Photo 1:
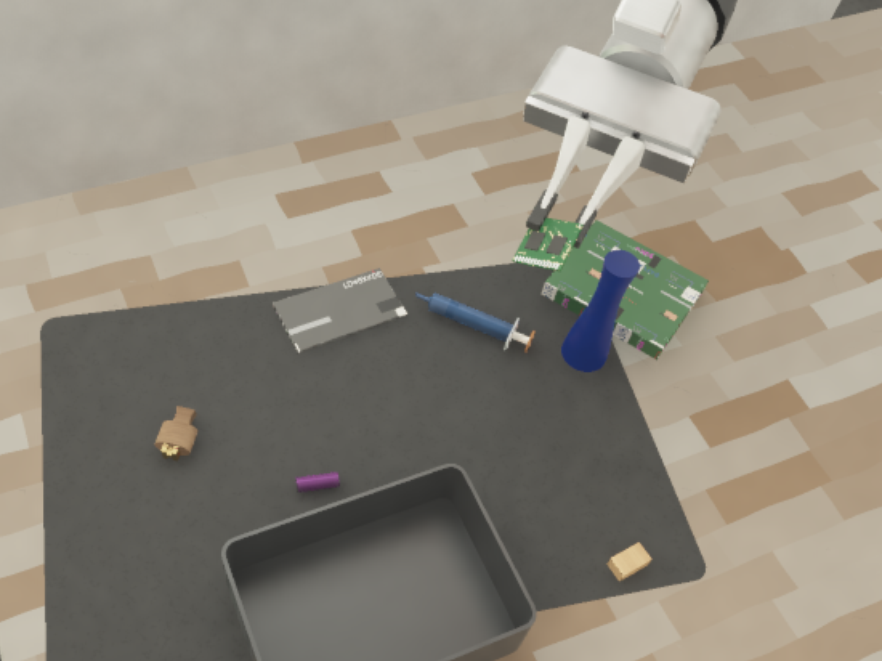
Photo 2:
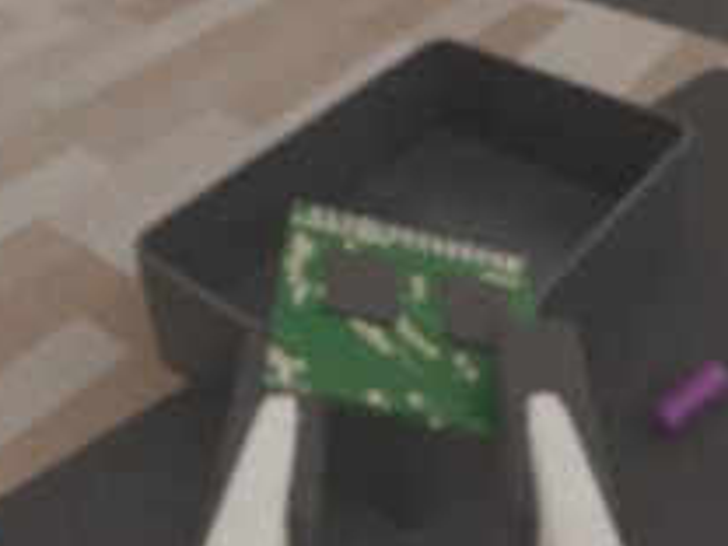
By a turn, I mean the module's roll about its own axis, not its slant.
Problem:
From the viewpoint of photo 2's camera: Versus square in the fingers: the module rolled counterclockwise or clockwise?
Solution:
clockwise
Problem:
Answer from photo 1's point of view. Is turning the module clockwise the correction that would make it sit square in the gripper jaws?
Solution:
yes
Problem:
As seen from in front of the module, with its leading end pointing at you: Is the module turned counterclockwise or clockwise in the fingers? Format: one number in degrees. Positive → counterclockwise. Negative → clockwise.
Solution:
17
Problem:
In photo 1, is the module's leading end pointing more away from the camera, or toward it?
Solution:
toward
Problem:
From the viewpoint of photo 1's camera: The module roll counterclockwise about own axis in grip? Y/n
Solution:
yes
